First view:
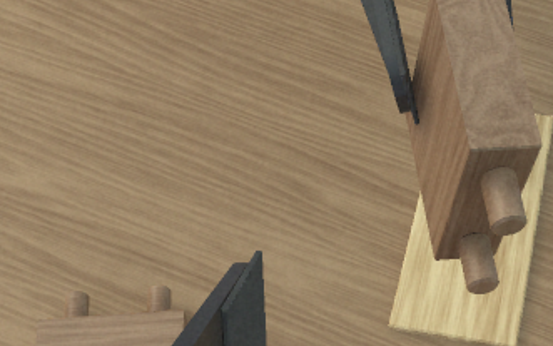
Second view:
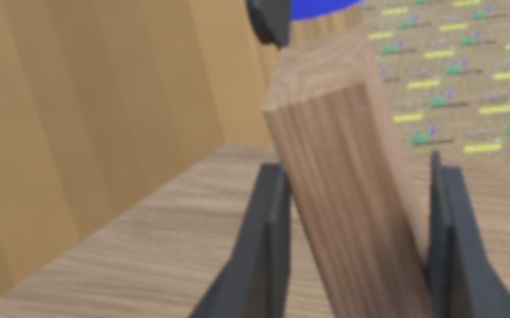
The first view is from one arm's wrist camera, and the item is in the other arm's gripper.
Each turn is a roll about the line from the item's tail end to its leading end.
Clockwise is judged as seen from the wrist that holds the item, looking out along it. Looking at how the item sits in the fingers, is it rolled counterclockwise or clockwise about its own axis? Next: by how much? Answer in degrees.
counterclockwise, 18 degrees
